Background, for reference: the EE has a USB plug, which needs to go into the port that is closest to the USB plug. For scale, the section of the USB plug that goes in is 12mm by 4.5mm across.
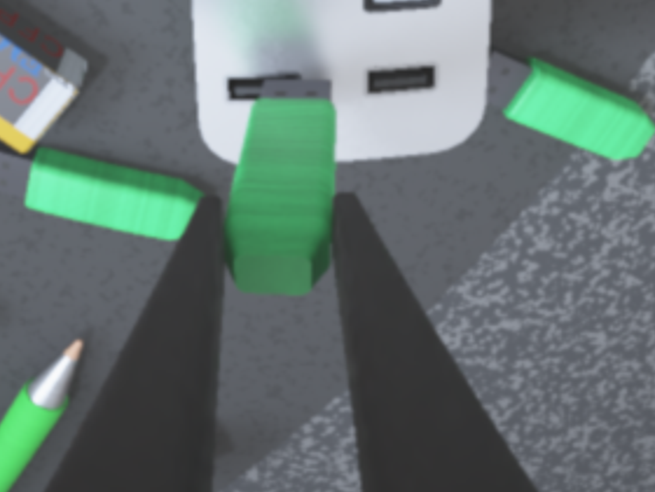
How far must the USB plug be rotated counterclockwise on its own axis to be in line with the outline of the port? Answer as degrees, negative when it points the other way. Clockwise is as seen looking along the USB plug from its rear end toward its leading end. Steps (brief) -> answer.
Across its leading end, its midline runs from [264, 89] to [332, 89]
Matched to the port, that would run from [264, 89] to [332, 89]
So it's rolled about 0°
=> 0

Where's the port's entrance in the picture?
[262, 88]

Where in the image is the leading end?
[298, 89]

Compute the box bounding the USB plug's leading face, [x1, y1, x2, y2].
[264, 78, 332, 100]

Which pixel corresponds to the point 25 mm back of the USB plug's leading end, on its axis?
[288, 164]

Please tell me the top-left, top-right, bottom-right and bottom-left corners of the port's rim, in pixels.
[226, 77], [297, 74], [297, 98], [227, 101]

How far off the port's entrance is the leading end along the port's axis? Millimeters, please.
0.9 mm

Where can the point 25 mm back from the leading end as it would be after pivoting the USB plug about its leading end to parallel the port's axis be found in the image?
[310, 163]

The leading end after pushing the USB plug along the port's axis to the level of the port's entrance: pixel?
[297, 87]
